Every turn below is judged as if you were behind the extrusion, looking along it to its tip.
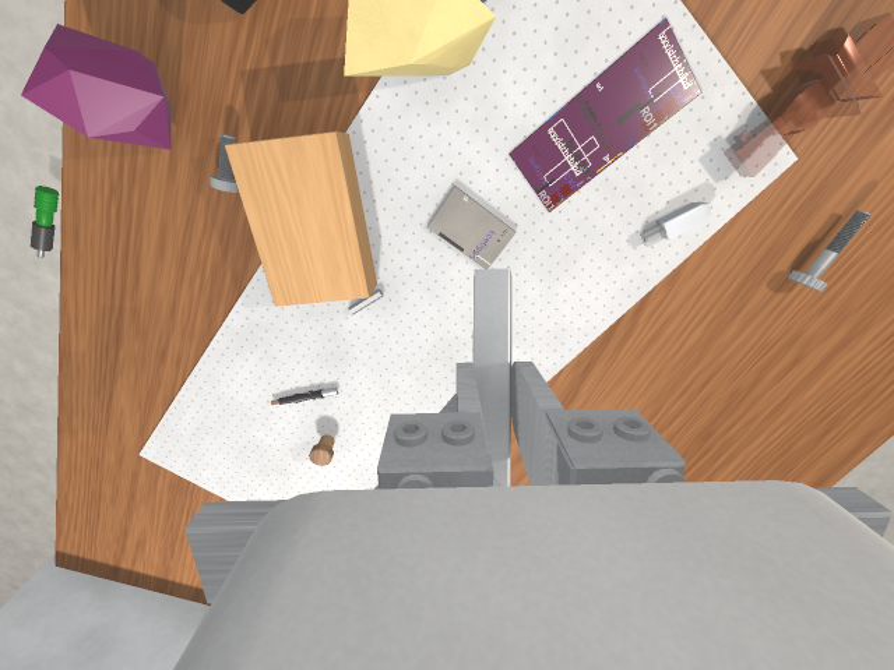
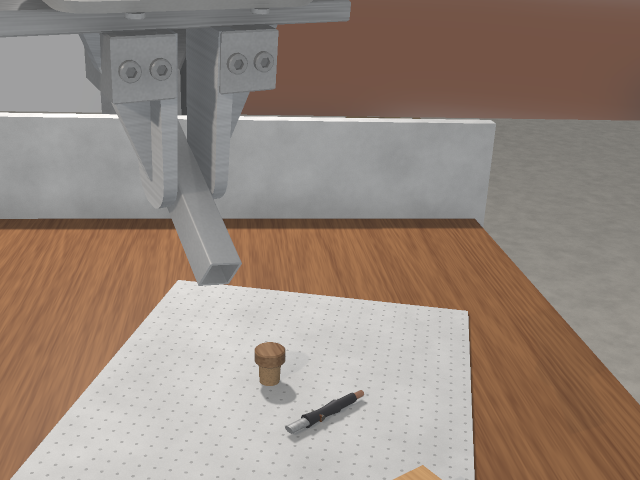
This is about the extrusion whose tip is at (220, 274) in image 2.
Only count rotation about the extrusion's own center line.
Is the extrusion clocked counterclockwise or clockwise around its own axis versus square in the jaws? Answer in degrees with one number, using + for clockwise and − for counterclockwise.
-12
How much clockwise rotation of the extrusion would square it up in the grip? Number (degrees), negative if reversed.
12
